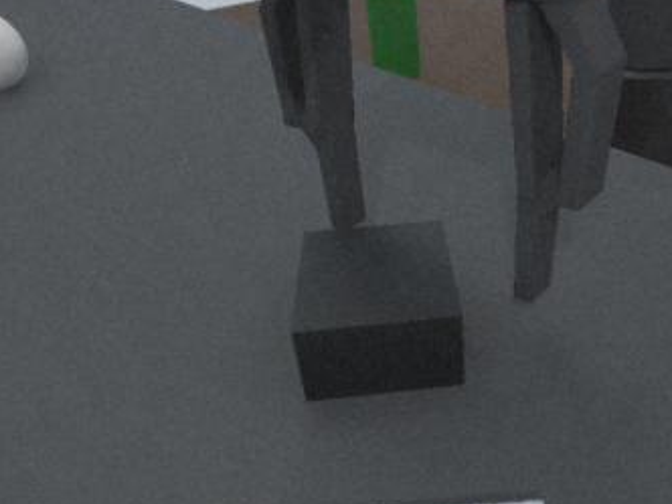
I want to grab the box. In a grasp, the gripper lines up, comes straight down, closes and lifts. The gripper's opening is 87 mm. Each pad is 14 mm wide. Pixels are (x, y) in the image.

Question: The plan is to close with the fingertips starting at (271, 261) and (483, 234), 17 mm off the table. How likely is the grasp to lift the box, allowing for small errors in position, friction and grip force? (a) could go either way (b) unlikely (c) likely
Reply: a
